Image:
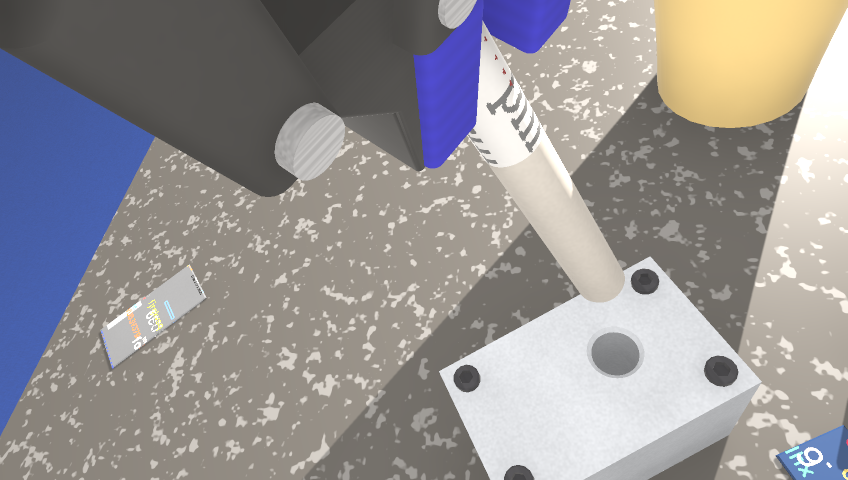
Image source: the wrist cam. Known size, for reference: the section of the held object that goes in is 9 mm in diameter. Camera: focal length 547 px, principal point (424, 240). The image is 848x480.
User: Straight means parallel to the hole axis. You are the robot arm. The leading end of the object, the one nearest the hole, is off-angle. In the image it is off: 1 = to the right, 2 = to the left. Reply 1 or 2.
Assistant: 1
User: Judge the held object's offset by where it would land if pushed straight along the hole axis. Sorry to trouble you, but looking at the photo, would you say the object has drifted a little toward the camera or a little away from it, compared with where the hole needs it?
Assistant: away
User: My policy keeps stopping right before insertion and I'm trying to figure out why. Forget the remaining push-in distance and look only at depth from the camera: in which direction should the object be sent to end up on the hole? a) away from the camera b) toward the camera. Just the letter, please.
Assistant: b
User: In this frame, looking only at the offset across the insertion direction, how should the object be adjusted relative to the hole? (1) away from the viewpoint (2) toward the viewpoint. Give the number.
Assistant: 2
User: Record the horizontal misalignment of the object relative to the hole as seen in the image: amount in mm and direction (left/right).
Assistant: 2.1 mm left
